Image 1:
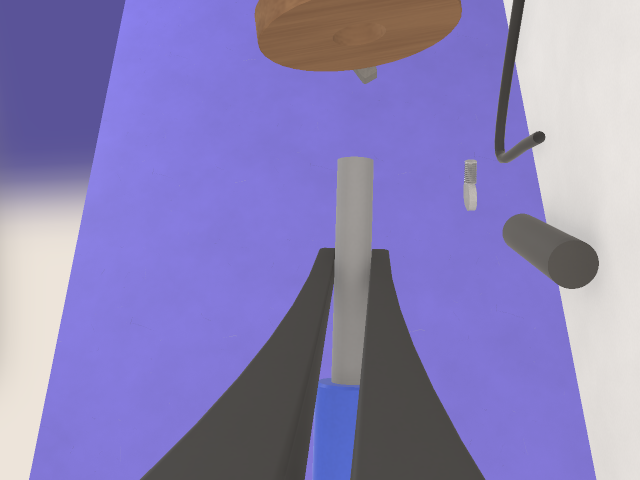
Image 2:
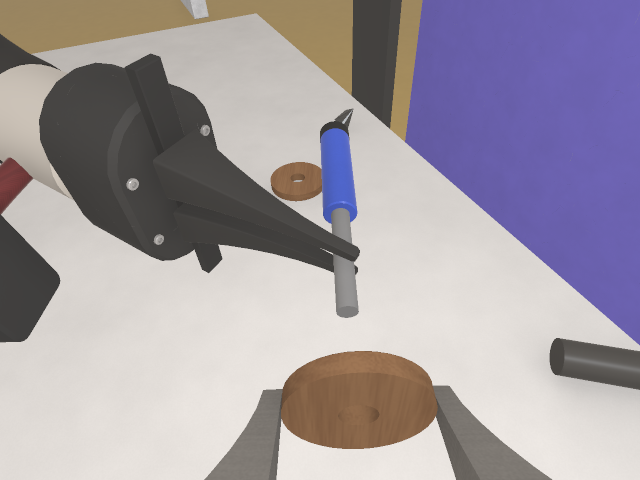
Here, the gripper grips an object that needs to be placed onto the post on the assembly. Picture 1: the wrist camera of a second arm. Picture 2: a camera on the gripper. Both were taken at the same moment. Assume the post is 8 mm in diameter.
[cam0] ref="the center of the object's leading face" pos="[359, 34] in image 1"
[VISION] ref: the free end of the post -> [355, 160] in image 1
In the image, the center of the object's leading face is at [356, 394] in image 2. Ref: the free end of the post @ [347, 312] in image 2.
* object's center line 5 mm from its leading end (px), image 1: [356, 13]
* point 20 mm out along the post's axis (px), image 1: [357, 71]
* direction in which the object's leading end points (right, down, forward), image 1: [0.13, 0.99, -0.08]
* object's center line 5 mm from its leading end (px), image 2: [358, 409]
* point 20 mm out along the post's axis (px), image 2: [351, 366]
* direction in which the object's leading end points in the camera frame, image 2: [-0.01, -0.64, 0.77]
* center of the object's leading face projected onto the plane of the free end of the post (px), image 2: [350, 312]
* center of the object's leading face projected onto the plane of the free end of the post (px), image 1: [356, 161]
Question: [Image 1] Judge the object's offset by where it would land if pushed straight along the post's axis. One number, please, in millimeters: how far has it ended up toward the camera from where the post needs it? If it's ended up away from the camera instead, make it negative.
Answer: -1.0 mm
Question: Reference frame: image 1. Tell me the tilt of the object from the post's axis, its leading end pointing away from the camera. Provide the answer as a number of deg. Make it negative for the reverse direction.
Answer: 0.0
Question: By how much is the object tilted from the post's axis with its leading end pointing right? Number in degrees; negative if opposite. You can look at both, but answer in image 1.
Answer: 9.0
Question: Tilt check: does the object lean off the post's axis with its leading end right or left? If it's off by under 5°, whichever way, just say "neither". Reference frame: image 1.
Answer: right
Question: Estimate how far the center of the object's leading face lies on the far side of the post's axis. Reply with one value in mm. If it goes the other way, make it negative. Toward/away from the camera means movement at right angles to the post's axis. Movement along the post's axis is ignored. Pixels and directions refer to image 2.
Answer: 0.1
